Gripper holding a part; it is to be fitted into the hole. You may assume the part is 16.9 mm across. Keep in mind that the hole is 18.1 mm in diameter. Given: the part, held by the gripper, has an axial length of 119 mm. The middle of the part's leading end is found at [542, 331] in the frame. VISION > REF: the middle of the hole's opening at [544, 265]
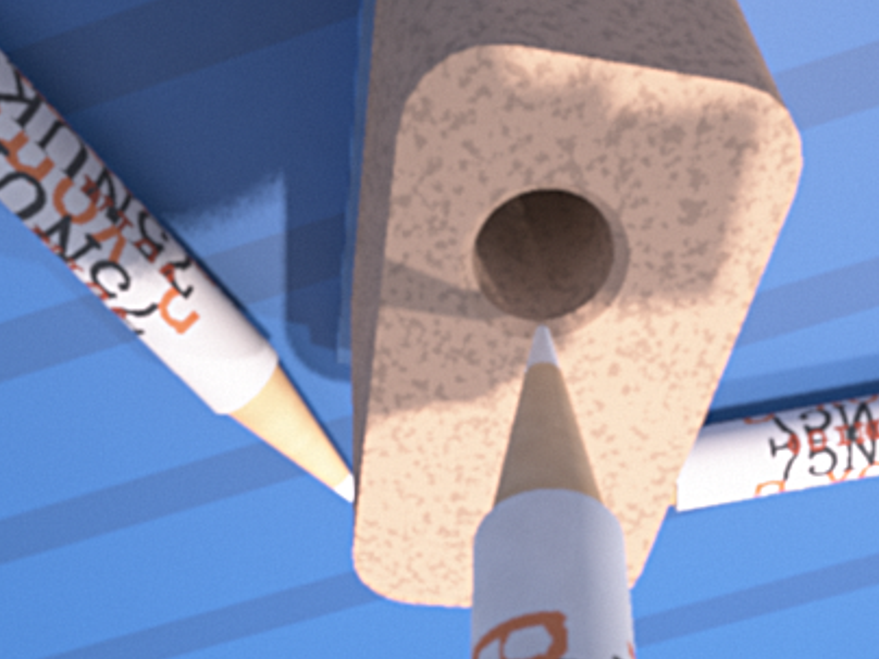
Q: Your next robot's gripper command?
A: Tilt the part's rear end 5° to the right, pivoting on its leading end. Move the part 1.8 mm to the right and 8.4 mm toward the viewer. Then guide it straight in.
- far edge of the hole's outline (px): [554, 326]
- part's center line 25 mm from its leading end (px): [546, 461]
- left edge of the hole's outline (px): [474, 280]
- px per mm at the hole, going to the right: 8.0
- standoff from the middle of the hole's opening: 1.1 mm
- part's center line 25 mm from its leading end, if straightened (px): [563, 461]
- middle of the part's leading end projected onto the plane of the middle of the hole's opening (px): [541, 325]
